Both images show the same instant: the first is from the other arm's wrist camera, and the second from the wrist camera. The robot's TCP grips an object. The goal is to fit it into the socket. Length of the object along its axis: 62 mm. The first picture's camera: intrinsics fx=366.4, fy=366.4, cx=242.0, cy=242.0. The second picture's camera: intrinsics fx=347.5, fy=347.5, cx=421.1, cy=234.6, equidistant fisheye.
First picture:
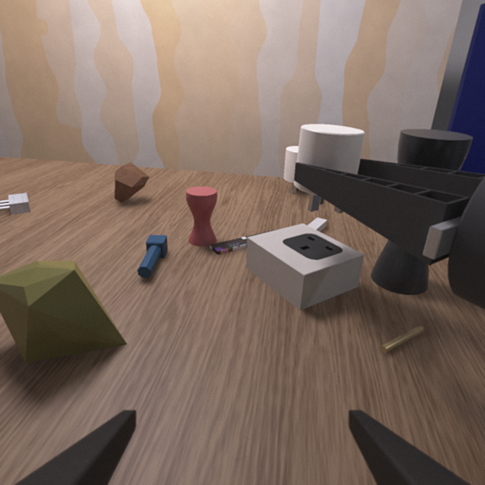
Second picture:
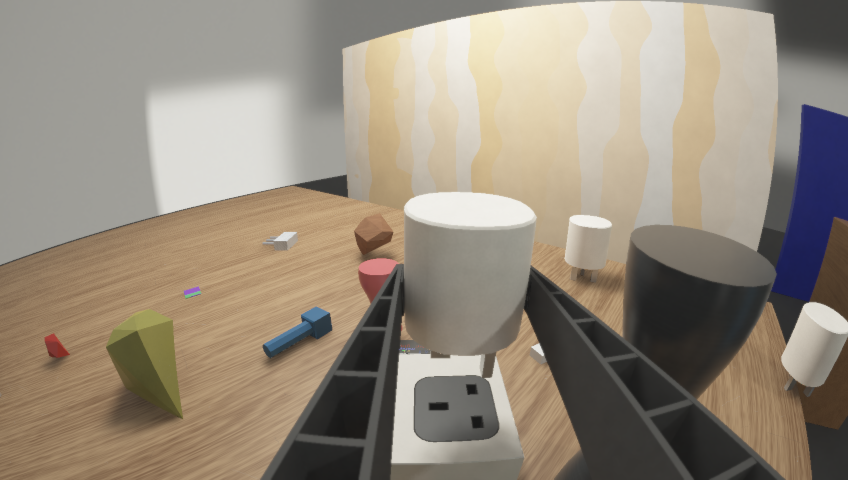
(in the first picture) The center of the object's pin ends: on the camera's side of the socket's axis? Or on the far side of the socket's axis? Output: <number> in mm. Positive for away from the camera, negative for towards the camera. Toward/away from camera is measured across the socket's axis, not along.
-2
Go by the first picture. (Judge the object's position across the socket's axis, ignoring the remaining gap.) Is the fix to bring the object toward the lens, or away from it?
Away from the lens, 2 mm.
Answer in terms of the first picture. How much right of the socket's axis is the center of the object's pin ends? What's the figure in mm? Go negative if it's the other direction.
+2
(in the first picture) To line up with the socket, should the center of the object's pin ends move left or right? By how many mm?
Left, 2 mm
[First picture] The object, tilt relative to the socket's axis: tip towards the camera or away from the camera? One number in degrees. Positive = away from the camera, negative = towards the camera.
-0.8
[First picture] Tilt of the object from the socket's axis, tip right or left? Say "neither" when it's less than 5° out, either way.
neither
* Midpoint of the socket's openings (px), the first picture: (312, 245)
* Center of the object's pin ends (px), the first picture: (319, 209)
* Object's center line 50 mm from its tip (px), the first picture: (329, 145)
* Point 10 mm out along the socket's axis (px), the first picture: (313, 234)
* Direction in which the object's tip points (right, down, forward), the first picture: [-0.06, 0.90, 0.43]
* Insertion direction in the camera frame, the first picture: [-0.03, 0.90, 0.44]
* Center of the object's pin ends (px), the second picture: (458, 356)
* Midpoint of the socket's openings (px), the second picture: (454, 405)
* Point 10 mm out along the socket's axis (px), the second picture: (455, 391)
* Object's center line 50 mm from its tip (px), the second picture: (467, 241)
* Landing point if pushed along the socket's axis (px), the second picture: (455, 410)
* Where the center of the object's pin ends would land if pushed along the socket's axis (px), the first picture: (314, 247)
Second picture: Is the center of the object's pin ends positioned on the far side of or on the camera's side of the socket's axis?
Camera's side
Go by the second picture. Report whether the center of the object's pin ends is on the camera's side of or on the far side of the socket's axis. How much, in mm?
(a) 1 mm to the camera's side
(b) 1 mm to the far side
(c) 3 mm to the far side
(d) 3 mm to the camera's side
d
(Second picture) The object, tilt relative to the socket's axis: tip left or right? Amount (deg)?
Left, 1.7°
